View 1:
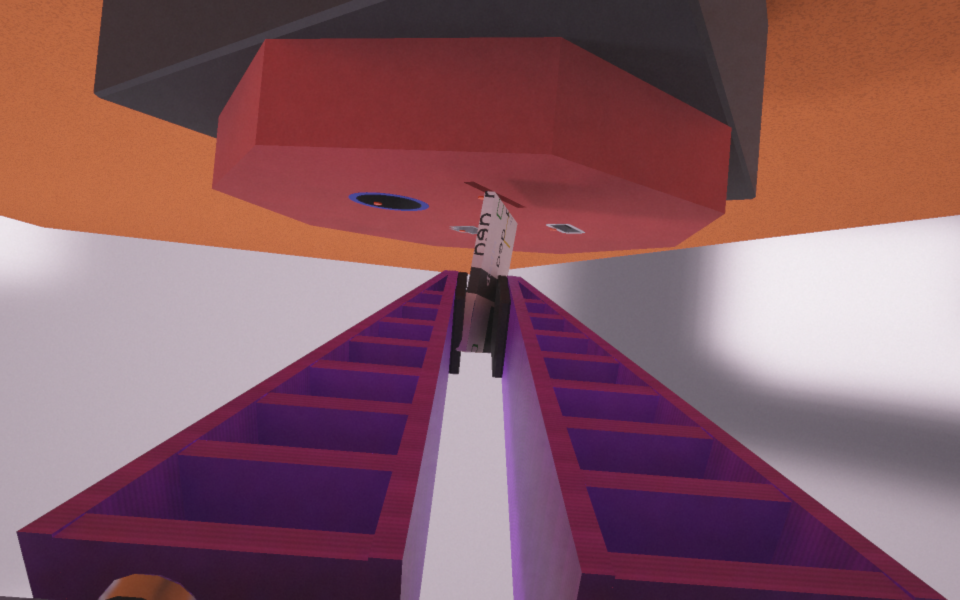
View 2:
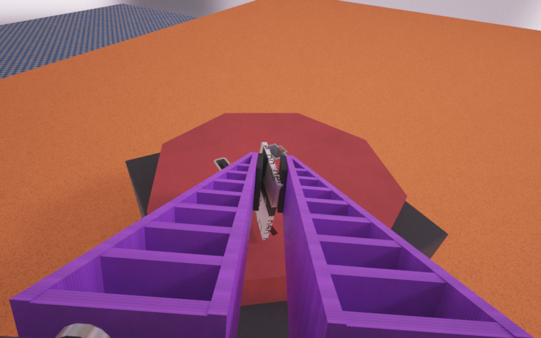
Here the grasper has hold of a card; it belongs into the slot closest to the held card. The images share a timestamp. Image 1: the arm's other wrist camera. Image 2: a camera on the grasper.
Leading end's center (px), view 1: (503, 208)
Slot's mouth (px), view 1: (497, 196)
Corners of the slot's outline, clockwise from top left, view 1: (463, 182), (473, 181), (527, 207), (517, 207)
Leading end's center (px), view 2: (258, 216)
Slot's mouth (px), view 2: (261, 215)
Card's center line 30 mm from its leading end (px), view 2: (270, 165)
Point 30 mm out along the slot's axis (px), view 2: (266, 163)
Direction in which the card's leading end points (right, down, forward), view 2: [-0.18, 0.74, 0.65]
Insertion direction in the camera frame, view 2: [-0.08, 0.78, 0.62]
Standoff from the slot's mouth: 4 mm
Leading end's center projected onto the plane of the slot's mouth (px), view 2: (258, 222)
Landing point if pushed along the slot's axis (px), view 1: (504, 192)

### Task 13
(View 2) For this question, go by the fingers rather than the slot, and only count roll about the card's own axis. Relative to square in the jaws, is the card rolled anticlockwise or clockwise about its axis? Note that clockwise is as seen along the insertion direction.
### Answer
Anticlockwise

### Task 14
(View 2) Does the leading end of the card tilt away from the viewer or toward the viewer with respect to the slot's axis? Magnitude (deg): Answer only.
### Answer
Away, 2°

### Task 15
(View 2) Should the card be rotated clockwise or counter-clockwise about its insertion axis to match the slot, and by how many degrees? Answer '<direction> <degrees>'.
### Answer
counter-clockwise 17

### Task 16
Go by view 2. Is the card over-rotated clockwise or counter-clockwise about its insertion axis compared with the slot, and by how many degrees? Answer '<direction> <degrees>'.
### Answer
clockwise 17

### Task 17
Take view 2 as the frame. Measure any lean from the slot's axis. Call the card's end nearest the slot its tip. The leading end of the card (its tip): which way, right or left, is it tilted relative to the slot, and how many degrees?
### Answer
Left, 6°

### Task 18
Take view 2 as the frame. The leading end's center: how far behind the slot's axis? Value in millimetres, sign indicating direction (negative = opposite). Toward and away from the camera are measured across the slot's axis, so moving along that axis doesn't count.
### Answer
-4

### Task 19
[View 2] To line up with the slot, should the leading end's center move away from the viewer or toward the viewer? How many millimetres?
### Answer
Away, 4 mm
